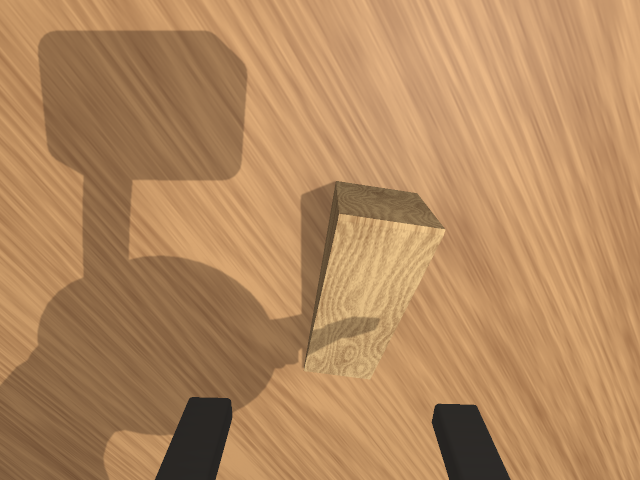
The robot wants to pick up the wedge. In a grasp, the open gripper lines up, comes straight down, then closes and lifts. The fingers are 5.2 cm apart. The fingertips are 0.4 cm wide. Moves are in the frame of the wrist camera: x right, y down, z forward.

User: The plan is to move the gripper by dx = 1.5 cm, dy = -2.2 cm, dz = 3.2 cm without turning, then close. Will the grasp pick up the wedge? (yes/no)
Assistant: no

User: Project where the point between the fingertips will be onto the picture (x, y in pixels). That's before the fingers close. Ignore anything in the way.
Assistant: (373, 305)

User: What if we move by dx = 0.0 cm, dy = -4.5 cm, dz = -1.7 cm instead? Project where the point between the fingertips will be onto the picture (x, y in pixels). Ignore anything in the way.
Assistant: (335, 234)

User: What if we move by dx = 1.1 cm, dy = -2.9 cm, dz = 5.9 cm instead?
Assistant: (353, 276)
